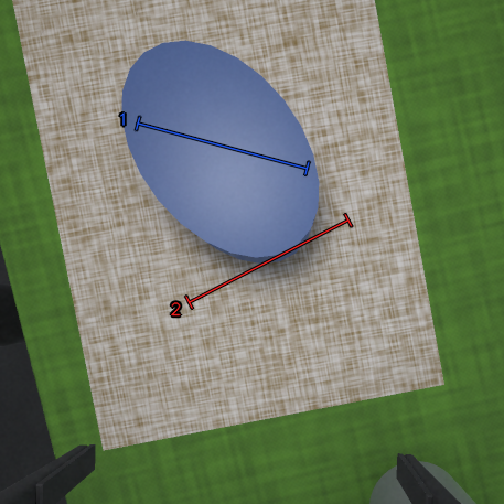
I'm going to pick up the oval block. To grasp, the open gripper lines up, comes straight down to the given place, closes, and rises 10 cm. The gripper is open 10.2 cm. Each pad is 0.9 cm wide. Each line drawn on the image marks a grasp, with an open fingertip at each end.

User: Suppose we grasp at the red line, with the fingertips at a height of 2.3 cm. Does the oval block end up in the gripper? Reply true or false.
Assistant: false
